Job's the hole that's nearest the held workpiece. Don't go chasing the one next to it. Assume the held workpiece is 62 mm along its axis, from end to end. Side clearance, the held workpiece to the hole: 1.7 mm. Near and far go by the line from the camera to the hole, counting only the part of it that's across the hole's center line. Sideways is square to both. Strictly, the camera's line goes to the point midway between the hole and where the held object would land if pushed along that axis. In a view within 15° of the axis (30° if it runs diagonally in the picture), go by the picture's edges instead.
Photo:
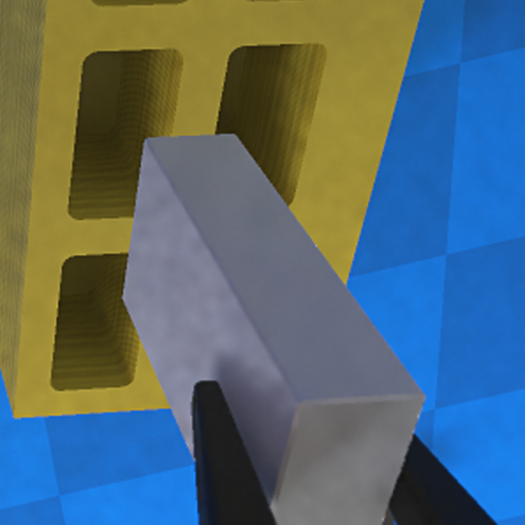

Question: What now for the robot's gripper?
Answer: It's lined up and straight, so push it straight in.

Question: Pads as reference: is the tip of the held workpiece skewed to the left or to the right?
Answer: Left

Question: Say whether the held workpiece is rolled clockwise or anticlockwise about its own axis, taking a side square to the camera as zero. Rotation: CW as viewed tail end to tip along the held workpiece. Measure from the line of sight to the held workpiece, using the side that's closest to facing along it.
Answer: Clockwise

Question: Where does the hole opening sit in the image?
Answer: (123, 138)

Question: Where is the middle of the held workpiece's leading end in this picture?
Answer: (176, 219)

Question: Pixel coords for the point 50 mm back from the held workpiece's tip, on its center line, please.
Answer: (294, 430)

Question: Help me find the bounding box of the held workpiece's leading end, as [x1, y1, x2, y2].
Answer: [124, 135, 233, 297]

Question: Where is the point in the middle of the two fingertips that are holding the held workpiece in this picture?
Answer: (277, 391)

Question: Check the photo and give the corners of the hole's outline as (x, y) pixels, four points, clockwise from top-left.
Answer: (83, 51), (185, 48), (159, 215), (66, 220)

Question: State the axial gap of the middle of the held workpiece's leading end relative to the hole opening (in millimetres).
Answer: 29 mm

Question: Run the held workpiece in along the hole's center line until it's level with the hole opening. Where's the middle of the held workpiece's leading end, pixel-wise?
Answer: (128, 134)
